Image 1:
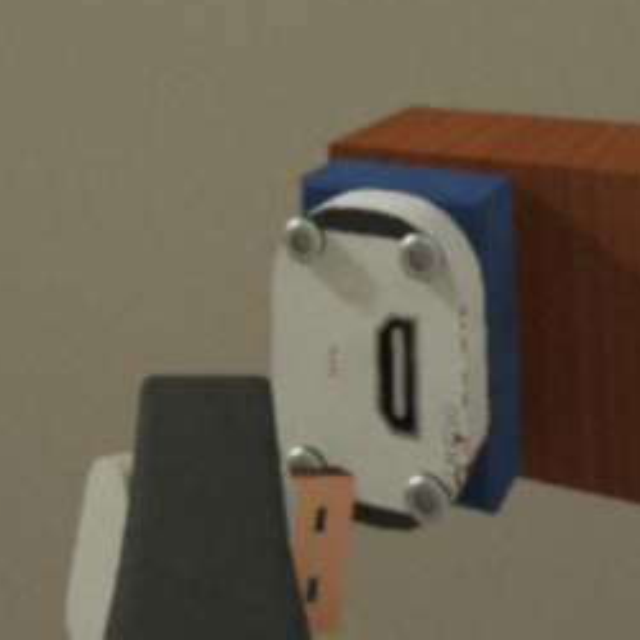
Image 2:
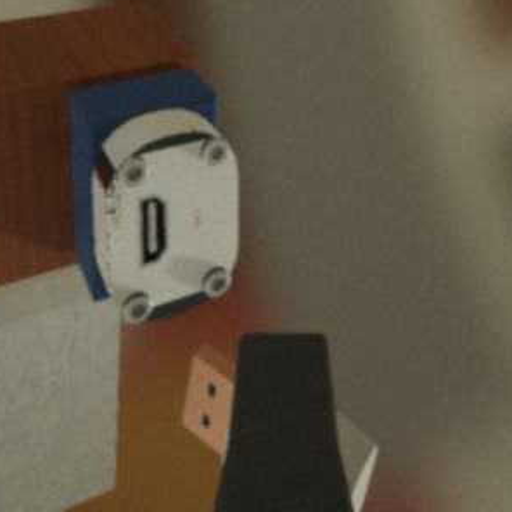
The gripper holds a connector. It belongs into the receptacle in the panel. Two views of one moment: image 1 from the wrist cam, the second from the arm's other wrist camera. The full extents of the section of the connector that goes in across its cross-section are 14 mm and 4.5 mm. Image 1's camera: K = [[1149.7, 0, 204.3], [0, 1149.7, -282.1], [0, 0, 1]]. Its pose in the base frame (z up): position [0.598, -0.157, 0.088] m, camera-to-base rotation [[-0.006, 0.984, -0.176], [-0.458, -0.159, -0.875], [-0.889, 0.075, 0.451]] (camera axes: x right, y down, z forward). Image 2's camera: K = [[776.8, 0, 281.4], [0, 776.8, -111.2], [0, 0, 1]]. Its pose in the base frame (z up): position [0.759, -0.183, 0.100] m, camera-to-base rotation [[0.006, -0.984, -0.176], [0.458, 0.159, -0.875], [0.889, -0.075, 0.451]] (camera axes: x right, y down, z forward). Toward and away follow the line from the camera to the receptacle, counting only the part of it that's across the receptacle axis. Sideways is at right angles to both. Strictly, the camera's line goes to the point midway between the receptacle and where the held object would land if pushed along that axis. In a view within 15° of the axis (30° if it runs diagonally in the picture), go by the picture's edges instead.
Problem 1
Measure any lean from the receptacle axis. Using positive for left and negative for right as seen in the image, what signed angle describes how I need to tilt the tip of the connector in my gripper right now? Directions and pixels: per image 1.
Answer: 30.9°
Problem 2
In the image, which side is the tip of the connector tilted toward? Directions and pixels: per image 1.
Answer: Right
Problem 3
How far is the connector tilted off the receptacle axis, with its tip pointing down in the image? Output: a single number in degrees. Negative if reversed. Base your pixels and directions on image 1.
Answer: 11.8
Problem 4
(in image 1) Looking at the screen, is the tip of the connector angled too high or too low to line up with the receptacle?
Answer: Too low
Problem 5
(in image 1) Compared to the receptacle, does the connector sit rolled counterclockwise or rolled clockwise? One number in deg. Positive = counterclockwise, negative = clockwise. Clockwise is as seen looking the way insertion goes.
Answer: -2.1
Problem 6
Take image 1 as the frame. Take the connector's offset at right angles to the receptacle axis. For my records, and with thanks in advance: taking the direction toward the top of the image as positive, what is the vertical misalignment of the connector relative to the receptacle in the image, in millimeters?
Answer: -1.9 mm
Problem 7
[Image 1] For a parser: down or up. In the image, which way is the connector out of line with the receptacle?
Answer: down
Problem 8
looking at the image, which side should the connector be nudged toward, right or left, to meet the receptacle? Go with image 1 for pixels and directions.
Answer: left
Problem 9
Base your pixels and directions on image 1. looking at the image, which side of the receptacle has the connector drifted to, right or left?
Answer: right
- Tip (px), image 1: (335, 543)
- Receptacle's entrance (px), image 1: (396, 374)
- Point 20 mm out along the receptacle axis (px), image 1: (347, 428)
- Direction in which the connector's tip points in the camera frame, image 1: [0.84, 0.29, 0.46]
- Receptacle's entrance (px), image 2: (153, 229)
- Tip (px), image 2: (195, 379)
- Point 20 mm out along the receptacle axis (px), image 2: (187, 288)
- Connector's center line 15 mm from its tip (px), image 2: (276, 438)
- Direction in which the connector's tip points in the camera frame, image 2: [-0.84, -0.29, 0.46]
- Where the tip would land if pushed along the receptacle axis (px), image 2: (120, 230)
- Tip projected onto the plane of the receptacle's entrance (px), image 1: (446, 398)
